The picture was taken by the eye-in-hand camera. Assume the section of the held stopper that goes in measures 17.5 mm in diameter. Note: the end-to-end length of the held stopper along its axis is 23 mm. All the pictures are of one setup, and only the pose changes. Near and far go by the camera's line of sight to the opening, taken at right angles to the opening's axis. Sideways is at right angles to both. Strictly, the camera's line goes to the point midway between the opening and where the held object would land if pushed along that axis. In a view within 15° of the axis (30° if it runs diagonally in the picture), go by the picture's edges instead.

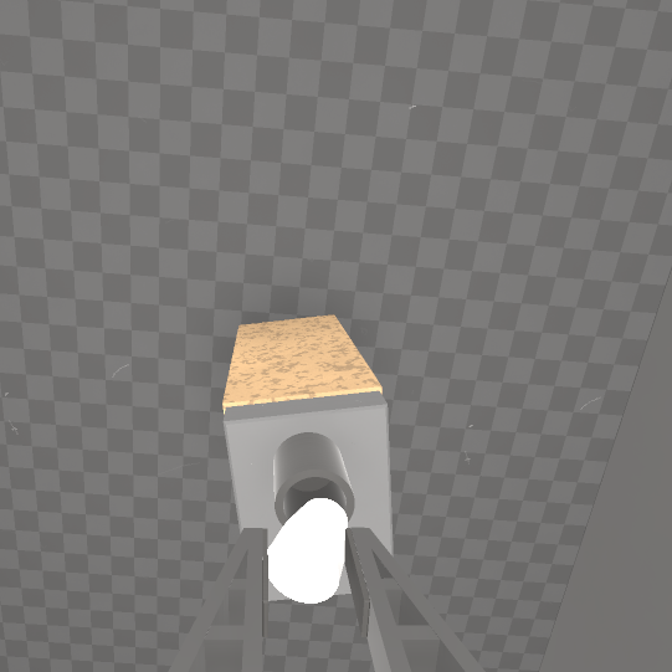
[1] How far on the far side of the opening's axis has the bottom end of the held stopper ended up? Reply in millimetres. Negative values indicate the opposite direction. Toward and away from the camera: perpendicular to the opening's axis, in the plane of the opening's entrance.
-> 0.7
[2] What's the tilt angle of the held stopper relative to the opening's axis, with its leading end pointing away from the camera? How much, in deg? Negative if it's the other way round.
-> 4
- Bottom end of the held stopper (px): [324, 519]
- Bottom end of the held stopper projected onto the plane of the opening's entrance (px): [321, 506]

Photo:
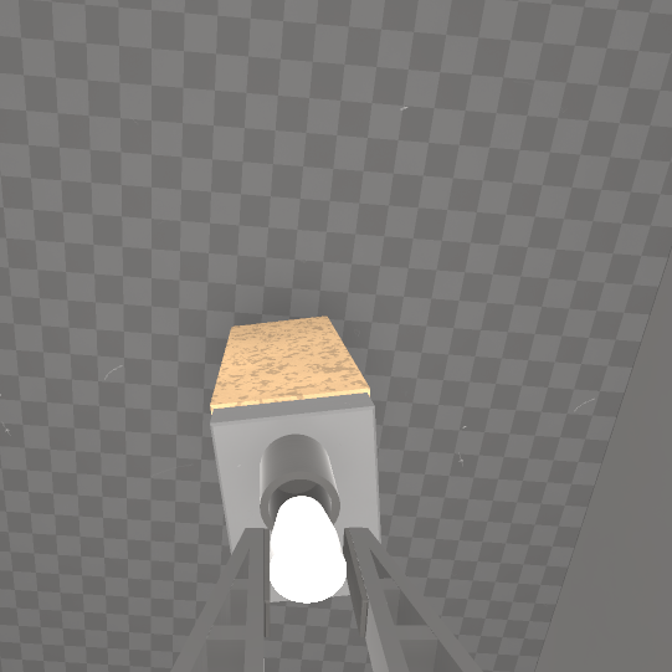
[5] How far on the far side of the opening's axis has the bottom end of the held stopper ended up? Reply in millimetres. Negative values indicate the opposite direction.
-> 0.0
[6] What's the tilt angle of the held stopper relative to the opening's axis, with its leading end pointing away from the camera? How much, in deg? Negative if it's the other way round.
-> 0
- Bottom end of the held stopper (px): [301, 516]
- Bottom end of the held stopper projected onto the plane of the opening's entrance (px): [300, 507]

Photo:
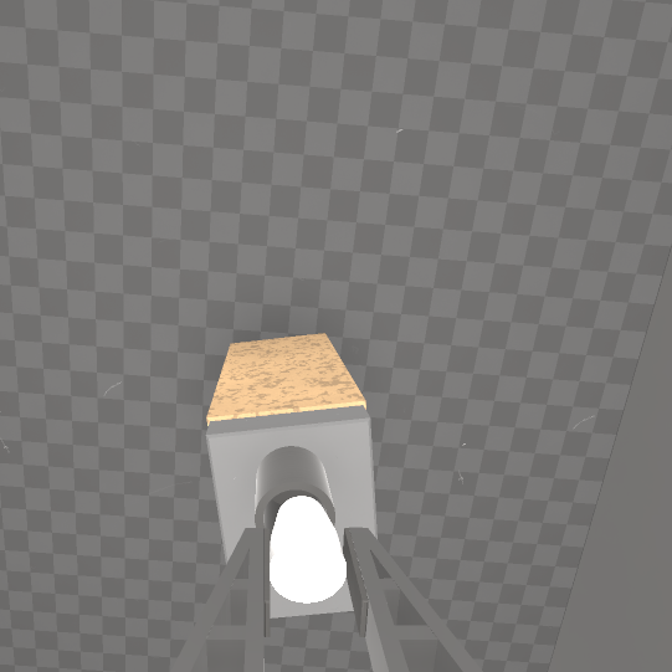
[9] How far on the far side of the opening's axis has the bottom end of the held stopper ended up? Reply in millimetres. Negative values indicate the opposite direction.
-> -2.2
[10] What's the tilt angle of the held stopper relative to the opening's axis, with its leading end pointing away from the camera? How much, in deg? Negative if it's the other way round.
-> -3
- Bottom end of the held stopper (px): [301, 516]
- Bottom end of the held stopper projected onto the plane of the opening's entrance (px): [300, 511]

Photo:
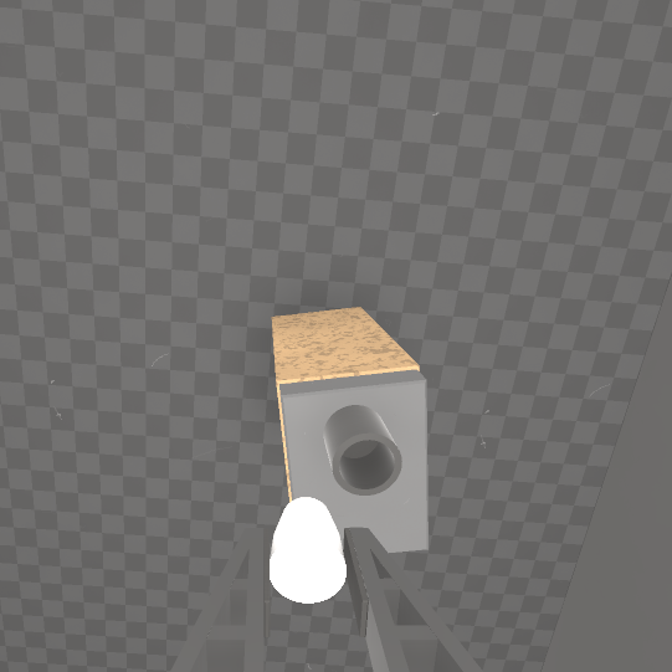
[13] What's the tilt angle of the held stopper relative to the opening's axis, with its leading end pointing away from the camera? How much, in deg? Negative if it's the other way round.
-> 2
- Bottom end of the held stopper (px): [306, 518]
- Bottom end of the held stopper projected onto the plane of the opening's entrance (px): [299, 468]

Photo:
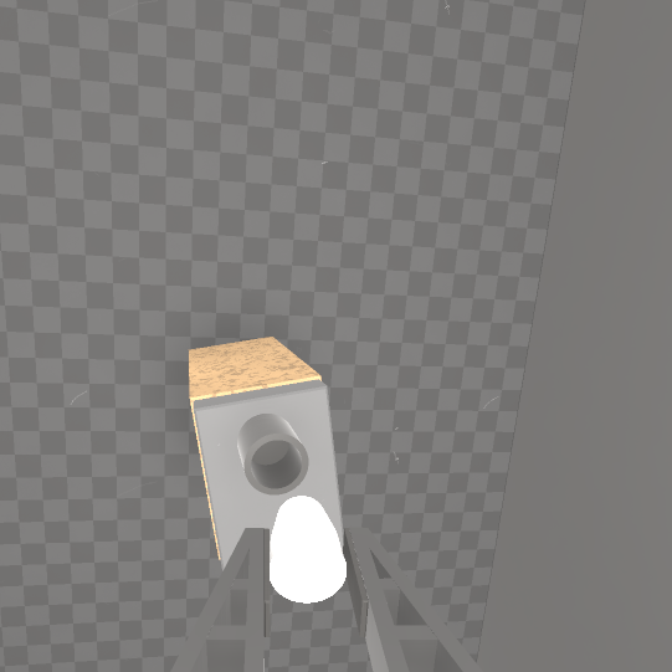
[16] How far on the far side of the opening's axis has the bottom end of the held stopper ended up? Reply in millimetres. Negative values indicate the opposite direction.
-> 0.0
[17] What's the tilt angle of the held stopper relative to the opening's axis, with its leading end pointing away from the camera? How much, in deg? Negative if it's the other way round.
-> -2
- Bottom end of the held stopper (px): [301, 516]
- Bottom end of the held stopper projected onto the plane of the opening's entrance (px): [277, 464]

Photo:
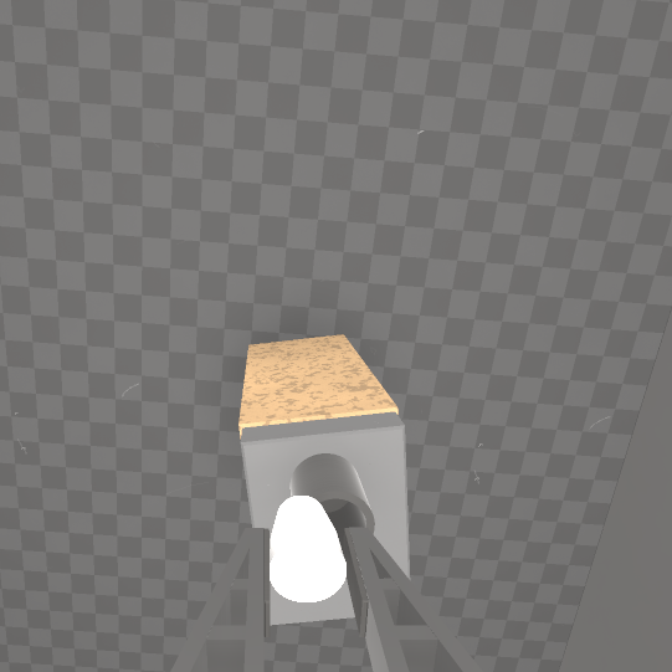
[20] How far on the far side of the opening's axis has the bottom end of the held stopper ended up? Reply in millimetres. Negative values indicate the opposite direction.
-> -7.5
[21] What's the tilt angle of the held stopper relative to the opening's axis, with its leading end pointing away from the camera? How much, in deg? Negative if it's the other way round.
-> -3
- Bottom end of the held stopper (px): [300, 515]
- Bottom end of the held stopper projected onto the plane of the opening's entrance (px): [299, 509]

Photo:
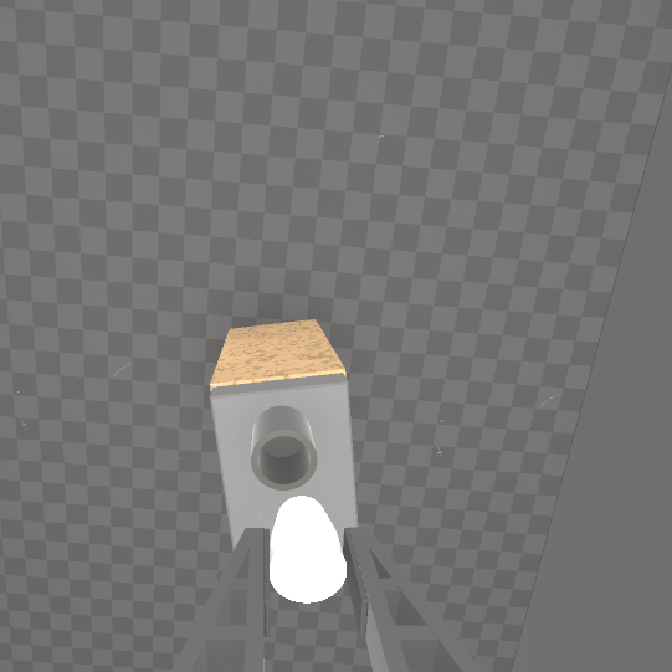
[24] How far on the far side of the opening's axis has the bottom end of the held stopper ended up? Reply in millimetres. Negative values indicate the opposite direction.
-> 0.5
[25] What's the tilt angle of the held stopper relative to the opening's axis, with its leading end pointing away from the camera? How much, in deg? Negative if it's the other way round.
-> -2
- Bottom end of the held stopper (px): [301, 516]
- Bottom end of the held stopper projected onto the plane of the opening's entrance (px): [293, 460]

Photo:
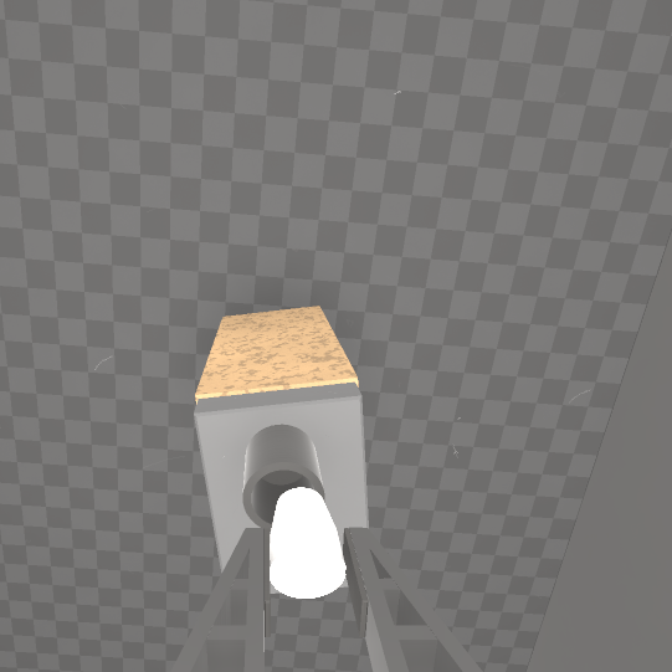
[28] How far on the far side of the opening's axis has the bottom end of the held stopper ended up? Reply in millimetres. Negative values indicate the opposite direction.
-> 1.1
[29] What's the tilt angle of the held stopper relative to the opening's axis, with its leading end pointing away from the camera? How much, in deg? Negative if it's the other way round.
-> -10
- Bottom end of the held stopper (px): [300, 505]
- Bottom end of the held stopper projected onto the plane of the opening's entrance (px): [299, 500]
